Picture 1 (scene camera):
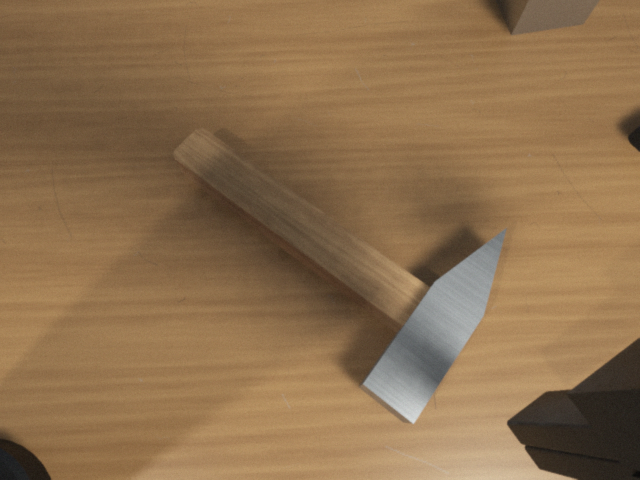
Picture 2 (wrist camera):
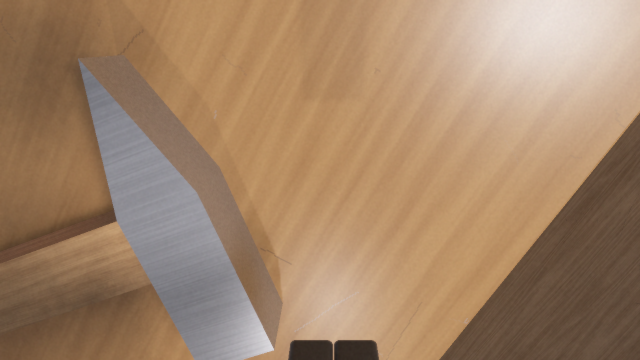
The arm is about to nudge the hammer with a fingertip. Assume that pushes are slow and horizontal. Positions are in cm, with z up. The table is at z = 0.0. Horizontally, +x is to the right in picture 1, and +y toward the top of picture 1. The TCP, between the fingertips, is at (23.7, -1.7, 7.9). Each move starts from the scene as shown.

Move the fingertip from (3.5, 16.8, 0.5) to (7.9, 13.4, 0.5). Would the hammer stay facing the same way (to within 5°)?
Yes.

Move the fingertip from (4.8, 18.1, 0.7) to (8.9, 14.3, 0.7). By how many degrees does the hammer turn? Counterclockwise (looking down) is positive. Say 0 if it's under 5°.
0

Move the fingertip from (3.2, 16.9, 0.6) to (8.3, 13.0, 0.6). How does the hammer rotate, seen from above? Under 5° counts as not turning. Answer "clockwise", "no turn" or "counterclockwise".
no turn

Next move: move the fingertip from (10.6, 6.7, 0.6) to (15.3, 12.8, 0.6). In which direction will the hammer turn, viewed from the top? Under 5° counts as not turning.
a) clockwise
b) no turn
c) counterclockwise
a

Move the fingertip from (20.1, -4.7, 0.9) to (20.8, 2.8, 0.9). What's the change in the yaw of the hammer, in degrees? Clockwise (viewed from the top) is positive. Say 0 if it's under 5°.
20

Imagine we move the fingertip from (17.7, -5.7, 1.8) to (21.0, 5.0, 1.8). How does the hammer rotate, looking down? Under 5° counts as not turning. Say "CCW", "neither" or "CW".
neither
